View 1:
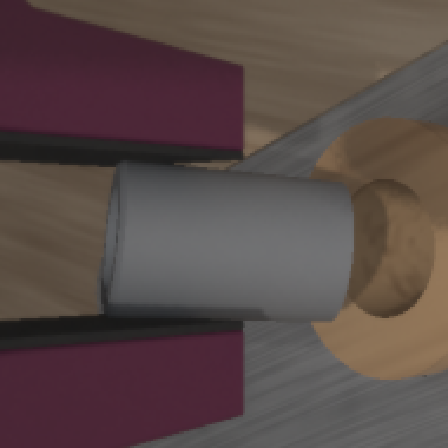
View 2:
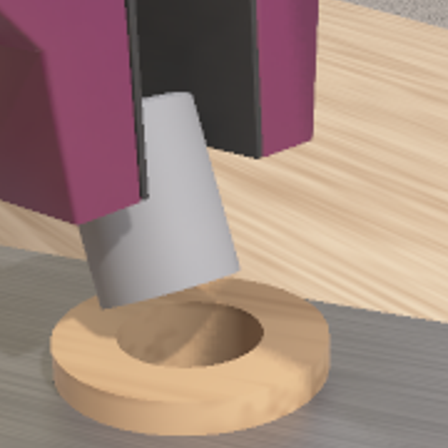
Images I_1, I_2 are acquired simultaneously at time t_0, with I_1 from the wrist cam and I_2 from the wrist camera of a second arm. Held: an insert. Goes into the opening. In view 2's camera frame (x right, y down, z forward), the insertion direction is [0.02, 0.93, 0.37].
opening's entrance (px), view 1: (383, 248)
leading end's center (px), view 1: (333, 251)
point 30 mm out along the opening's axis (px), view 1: (83, 251)
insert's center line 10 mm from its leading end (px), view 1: (226, 245)
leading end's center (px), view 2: (170, 289)
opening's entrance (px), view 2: (189, 333)
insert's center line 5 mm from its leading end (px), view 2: (158, 243)
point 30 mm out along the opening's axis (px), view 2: (179, 56)
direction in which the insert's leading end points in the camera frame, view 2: [0.27, 0.96, 0.01]
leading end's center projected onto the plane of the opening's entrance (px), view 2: (172, 327)
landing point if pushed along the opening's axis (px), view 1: (369, 251)
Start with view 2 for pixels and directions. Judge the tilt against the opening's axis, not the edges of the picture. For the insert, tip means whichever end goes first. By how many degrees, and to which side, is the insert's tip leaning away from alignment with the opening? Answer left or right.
13 degrees, right
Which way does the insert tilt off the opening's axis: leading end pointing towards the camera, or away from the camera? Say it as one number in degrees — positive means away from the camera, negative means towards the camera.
-22
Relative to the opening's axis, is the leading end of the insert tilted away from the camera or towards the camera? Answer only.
towards
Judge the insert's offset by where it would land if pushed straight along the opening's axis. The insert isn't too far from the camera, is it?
Yes, it is.
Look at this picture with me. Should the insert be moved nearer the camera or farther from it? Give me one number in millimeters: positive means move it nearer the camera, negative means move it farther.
+1.4 mm
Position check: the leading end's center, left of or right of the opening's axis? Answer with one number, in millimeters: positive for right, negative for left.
-1.8
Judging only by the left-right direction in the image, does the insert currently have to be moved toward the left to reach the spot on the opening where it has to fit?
No
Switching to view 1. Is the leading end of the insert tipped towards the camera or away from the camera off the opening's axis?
towards
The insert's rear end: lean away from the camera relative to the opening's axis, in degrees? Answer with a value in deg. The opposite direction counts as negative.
25
